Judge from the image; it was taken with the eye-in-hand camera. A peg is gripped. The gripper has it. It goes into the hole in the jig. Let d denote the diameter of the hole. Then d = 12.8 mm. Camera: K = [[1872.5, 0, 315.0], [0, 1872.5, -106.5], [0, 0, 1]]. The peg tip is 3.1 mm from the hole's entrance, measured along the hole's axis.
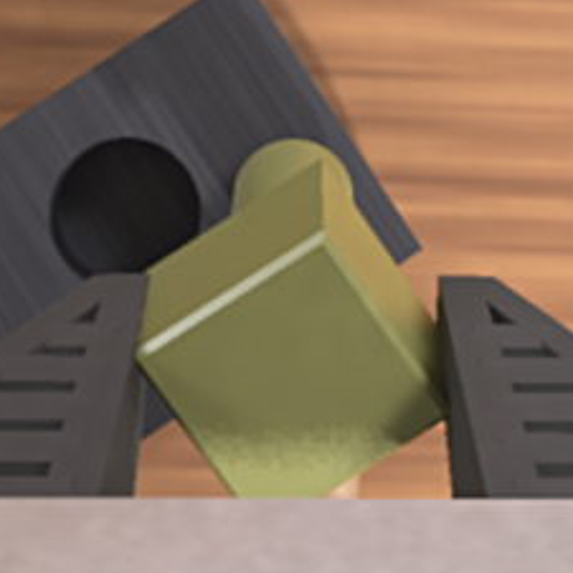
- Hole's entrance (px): [125, 213]
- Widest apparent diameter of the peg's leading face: 118 px
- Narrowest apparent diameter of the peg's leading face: 112 px
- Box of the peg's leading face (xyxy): [234, 139, 352, 252]
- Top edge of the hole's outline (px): [126, 137]
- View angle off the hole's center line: 3°
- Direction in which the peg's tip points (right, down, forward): [-0.01, -0.17, 0.99]
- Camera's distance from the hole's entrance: 16.1 cm
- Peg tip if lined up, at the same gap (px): [124, 215]
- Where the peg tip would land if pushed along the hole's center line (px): [291, 195]
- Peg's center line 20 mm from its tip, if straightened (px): [310, 207]
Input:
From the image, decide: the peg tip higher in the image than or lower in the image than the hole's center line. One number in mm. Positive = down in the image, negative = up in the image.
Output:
-1.5
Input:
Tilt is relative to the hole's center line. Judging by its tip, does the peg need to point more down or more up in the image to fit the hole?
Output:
down
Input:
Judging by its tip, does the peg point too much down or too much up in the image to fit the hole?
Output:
up
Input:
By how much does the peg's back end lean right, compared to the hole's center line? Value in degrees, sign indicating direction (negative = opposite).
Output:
-4
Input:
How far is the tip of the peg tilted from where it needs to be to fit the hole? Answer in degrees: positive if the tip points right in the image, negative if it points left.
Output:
+4°
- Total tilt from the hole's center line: 17°
